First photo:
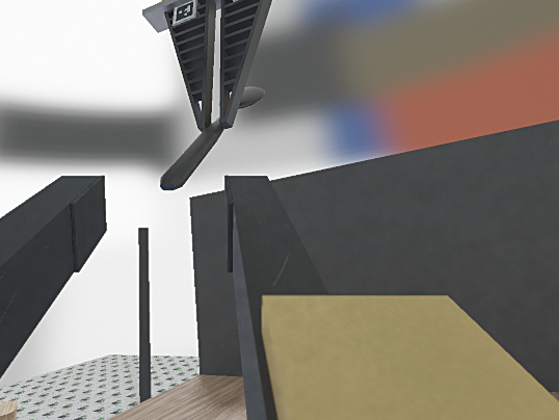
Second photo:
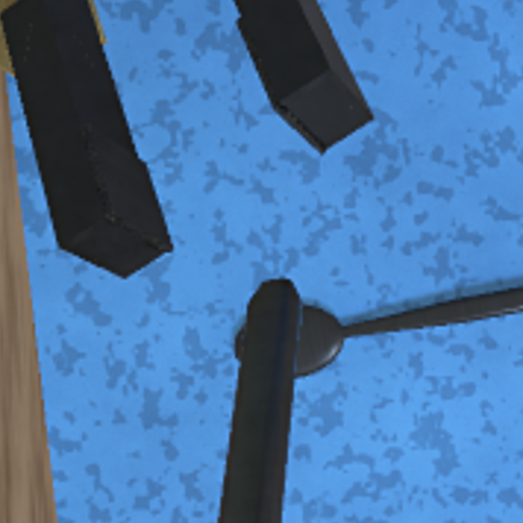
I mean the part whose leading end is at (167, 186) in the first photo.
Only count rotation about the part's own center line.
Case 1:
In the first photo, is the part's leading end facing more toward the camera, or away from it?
Toward

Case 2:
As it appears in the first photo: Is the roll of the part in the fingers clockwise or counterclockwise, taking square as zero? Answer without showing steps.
Clockwise
